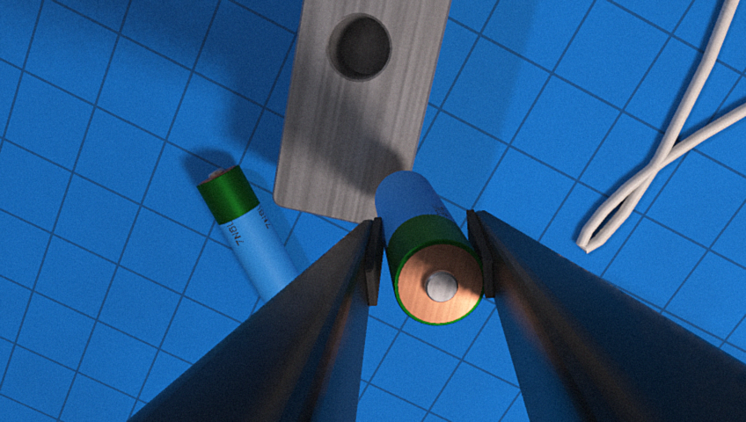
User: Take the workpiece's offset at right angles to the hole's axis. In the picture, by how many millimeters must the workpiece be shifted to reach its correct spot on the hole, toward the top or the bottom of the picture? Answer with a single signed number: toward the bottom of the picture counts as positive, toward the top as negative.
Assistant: -34.4 mm
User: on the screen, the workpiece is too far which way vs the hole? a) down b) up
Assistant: a
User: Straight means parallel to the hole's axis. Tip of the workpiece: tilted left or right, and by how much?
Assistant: Left by 7°
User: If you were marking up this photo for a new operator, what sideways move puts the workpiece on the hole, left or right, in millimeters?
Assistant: Left, 11.6 mm
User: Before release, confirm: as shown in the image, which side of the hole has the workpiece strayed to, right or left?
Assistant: Right
